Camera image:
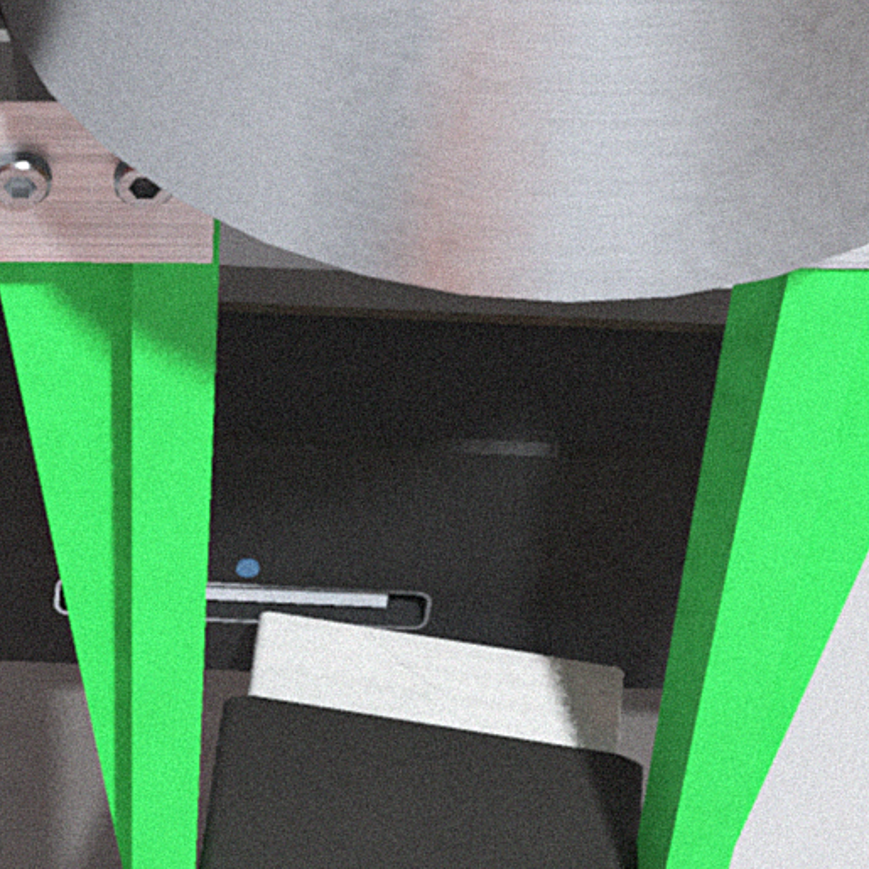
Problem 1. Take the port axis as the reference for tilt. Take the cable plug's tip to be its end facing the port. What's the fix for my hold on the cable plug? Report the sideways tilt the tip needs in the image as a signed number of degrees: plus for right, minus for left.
-7°

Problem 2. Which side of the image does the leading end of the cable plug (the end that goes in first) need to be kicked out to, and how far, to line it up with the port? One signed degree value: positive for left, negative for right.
7°

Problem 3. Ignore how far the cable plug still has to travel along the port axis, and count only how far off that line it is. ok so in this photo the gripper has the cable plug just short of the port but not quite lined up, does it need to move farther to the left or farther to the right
farther to the left

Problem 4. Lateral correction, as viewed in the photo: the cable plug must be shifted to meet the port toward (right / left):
Left

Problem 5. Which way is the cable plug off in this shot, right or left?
It's off to the right.

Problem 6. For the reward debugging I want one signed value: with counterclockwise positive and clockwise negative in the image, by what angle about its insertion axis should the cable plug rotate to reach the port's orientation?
2°

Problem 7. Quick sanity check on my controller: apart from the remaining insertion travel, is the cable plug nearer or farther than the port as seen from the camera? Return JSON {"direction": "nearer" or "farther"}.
{"direction": "farther"}

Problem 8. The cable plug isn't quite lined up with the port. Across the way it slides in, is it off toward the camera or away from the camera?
away
